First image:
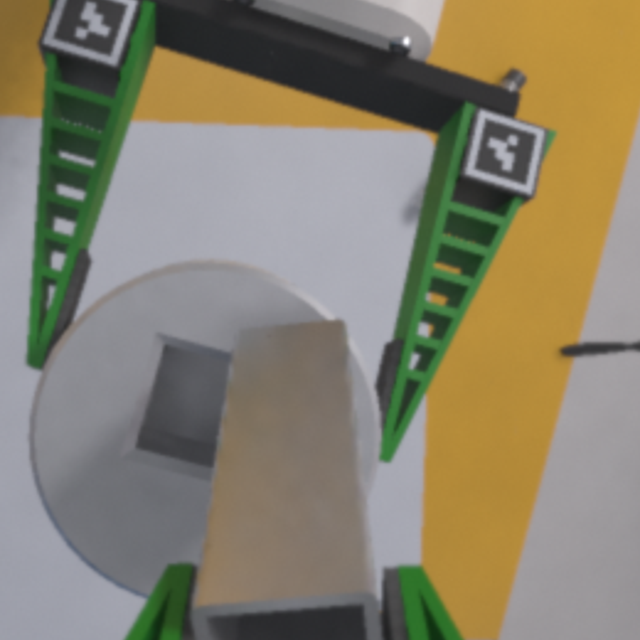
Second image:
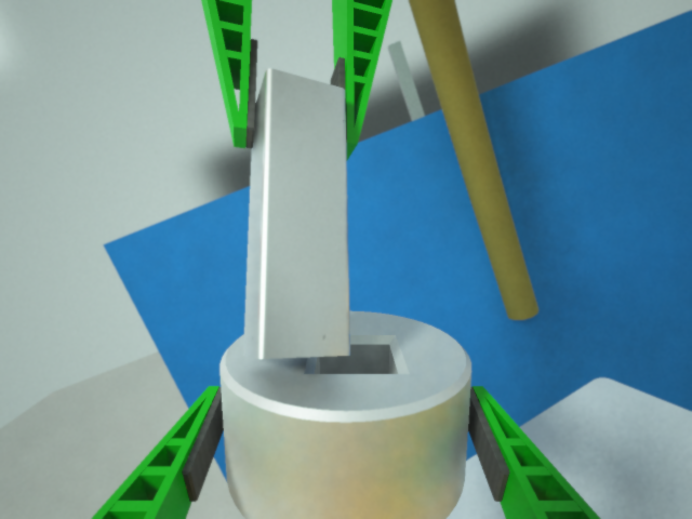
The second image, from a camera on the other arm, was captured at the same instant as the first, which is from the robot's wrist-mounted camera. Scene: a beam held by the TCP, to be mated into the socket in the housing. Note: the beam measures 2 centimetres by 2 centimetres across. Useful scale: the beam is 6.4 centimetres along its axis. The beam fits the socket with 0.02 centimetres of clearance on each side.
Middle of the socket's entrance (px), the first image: [201, 412]
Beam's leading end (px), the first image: [295, 373]
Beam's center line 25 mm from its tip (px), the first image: [295, 455]
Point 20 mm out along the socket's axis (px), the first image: [198, 438]
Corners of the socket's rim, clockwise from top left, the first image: [163, 345], [269, 374], [239, 478], [133, 450]
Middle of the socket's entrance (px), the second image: [355, 352]
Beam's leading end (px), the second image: [294, 355]
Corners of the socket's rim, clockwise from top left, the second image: [319, 337], [389, 337], [399, 370], [313, 370]
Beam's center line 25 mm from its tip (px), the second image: [295, 248]
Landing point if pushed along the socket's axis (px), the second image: [294, 374]
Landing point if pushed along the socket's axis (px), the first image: [293, 369]

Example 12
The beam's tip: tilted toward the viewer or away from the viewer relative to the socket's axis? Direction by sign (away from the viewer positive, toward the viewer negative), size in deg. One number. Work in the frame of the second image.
-21

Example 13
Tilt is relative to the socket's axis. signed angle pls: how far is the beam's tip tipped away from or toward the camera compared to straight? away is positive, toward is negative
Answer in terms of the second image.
-21°

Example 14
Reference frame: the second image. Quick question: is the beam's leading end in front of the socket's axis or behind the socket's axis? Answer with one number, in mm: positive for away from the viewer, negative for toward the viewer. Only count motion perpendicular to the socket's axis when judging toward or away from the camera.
-12

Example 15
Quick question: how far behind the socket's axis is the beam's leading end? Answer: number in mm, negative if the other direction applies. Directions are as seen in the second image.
-12

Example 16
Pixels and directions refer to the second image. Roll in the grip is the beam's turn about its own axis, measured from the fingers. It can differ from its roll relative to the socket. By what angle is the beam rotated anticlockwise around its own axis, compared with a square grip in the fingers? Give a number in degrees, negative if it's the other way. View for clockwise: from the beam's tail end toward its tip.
7

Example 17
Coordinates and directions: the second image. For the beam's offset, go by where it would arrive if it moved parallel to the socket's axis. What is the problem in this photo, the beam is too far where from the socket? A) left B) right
A

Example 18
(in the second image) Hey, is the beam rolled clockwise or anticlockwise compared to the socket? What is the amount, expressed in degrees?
24° anticlockwise

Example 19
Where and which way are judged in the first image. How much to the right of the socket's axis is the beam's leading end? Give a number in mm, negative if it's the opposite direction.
17

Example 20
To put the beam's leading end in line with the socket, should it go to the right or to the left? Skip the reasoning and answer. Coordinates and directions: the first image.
Left
